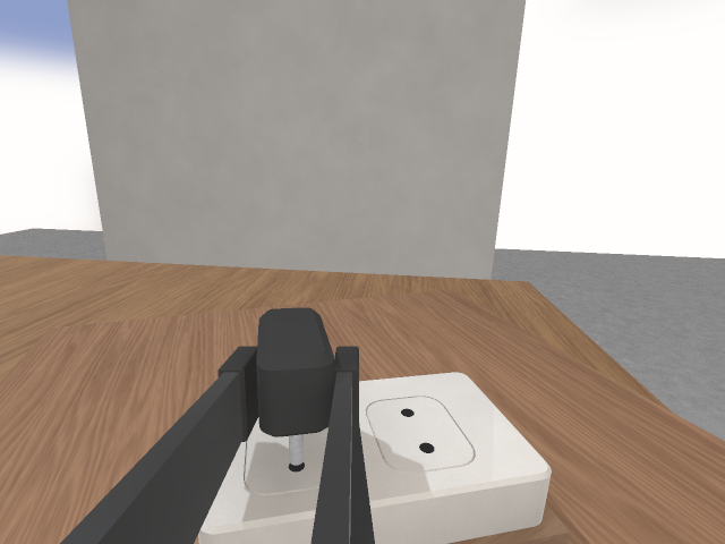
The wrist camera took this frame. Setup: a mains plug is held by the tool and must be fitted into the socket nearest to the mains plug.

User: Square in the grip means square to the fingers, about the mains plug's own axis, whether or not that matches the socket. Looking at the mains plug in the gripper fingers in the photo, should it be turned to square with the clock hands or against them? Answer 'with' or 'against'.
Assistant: with
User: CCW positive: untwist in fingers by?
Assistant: -12°
